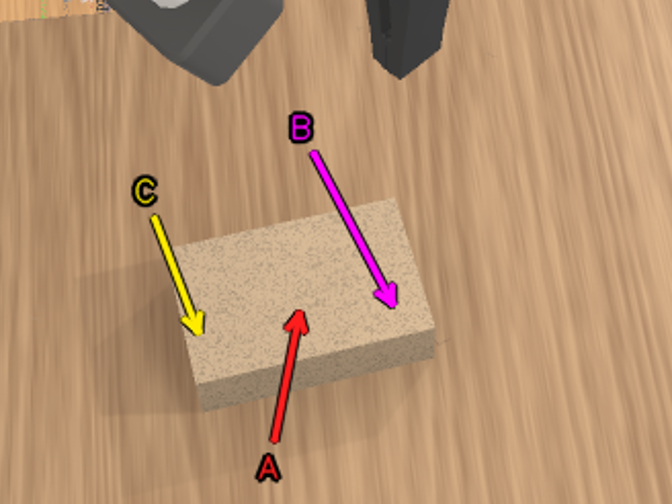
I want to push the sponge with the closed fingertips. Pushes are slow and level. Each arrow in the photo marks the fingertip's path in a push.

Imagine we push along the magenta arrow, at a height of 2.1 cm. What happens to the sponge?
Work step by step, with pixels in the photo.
The push goes from [313, 153] to [392, 303].
In the photo, it goes mostly down.
The center of mass is at [300, 303]. Projected to the push's height, it's at [299, 294].
The push's line passes right of the center of mass.
Pushing down, right of the center of mass, turns it clockwise.
Answer: It slides, and turns clockwise by about 45° (seen from above).
